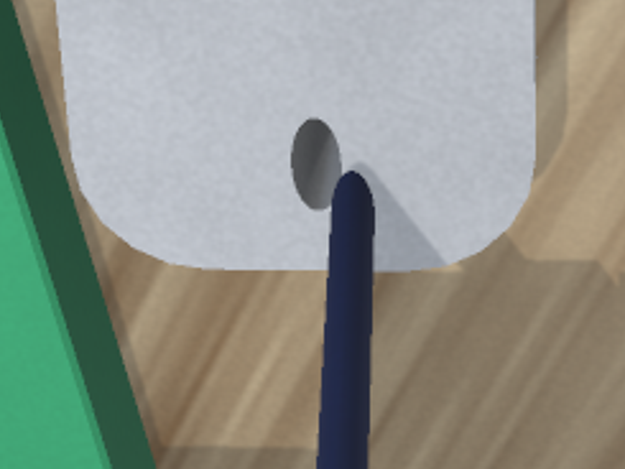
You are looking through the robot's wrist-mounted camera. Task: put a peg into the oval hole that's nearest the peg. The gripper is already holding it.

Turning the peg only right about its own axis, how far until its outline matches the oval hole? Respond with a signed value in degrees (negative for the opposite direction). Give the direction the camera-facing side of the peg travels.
-0.7
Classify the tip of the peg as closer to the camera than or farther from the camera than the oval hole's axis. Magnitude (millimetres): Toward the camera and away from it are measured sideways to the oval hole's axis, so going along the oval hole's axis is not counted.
Farther, 2 mm
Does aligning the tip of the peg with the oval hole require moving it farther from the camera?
No
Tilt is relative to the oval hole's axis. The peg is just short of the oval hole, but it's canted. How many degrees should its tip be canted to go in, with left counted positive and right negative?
-3.1°
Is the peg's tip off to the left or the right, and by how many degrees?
The left, 3.1°
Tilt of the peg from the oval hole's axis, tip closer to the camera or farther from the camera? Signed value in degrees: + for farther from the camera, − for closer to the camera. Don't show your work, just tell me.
-0.6
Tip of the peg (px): (353, 212)
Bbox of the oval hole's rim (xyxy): [291, 119, 341, 210]
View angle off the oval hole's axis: 29.9°
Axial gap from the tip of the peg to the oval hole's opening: 3 mm
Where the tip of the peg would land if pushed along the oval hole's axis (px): (355, 196)
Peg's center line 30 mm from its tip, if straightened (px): (323, 419)
